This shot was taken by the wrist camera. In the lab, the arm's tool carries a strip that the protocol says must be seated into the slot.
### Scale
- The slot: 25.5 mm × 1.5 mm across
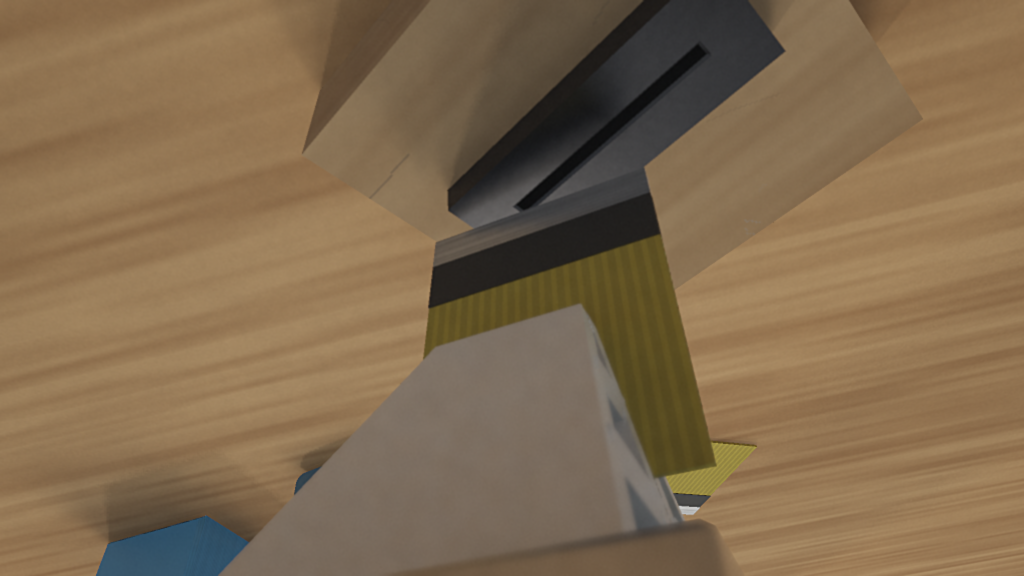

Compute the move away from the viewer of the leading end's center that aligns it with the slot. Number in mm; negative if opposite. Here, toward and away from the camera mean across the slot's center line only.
-4.5
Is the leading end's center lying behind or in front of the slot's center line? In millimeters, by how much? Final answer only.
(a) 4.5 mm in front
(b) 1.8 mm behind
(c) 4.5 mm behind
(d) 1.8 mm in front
c
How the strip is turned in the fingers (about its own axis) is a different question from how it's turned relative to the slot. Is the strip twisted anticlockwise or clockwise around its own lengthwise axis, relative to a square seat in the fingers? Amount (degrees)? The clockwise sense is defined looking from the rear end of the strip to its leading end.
0°
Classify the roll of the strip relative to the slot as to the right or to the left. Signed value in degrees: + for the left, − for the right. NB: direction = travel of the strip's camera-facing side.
-20
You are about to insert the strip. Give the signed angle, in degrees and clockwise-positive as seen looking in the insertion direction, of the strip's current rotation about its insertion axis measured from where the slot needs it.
+20°
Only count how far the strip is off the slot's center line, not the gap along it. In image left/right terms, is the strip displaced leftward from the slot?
Yes
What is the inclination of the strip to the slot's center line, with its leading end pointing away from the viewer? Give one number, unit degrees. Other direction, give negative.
-2
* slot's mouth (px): (604, 136)
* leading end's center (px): (535, 209)
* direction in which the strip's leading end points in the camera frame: [0.00, -0.73, 0.68]
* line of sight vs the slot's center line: 33°
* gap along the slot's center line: 3.1 mm
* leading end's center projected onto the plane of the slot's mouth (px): (532, 193)
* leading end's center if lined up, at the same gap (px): (610, 152)
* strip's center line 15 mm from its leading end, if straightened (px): (554, 307)
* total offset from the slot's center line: 10.2 mm
